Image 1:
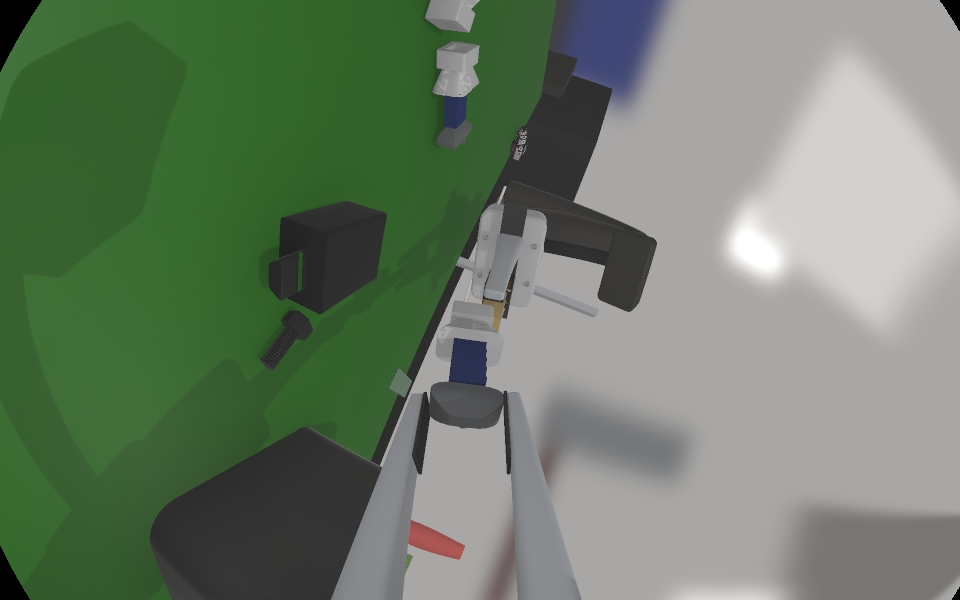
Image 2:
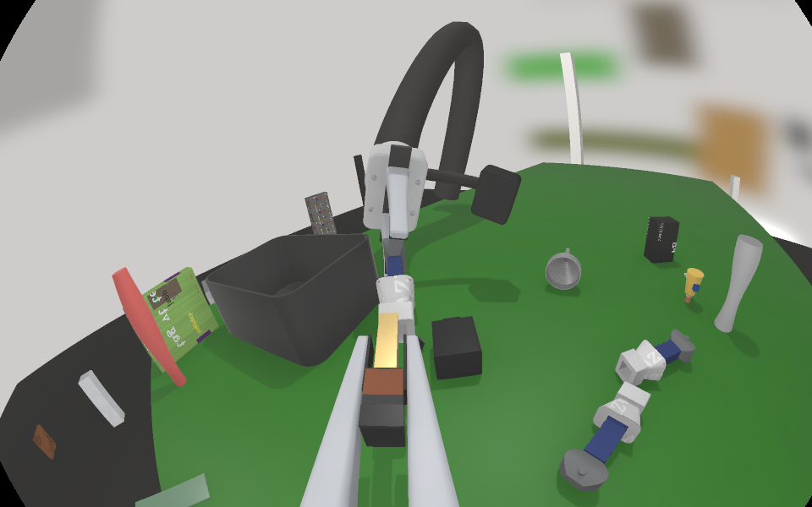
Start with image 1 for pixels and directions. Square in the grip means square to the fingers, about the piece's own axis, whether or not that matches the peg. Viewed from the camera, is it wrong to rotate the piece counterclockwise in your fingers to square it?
No
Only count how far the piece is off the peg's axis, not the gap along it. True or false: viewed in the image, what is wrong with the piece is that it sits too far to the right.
False
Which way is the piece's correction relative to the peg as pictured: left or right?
Right
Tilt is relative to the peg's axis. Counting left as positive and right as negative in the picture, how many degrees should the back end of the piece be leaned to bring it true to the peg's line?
9.8°
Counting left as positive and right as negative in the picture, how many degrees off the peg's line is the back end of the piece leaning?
-9.8°
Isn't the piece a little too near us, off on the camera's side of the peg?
Yes
